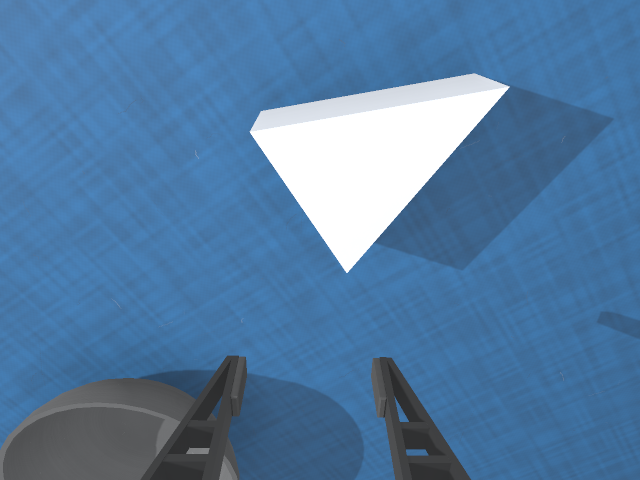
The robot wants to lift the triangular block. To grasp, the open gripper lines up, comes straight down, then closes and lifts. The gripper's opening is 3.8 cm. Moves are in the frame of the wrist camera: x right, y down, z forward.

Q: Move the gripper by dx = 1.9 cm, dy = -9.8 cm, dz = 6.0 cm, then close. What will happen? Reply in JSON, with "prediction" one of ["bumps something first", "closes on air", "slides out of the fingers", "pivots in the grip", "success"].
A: {"prediction": "bumps something first"}
